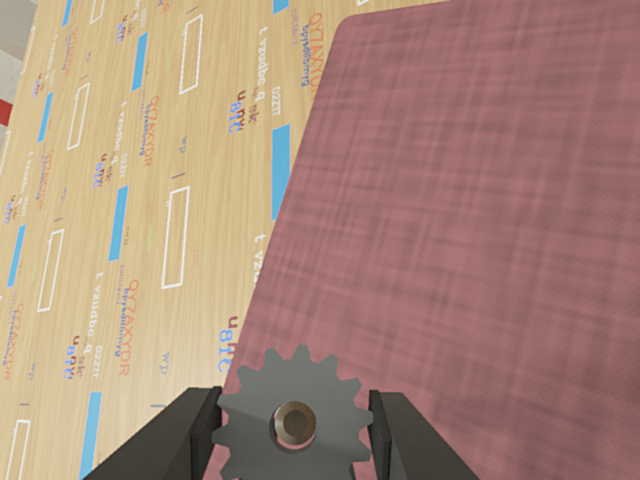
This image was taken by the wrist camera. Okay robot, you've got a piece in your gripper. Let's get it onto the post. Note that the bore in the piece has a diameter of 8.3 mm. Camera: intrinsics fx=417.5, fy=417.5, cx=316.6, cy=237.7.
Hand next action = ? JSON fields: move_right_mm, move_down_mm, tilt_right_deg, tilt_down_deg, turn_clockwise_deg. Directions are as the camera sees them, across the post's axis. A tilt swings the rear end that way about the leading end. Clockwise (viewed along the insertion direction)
{"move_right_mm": 0.0, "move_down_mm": 0.0, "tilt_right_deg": 0, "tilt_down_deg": 0, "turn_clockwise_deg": 0}
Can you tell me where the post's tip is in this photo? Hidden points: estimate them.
(295, 423)
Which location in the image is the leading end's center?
(294, 424)
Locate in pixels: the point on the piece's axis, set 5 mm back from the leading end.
(293, 426)
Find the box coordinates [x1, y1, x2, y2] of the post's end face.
[283, 410, 307, 436]
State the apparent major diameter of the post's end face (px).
27
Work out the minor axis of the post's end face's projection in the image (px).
24
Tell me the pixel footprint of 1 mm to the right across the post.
5.2
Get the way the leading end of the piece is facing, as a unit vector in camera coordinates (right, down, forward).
[-0.01, 0.35, 0.94]
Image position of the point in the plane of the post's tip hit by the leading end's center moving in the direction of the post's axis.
(295, 423)
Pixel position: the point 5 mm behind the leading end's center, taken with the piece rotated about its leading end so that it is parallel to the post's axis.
(293, 426)
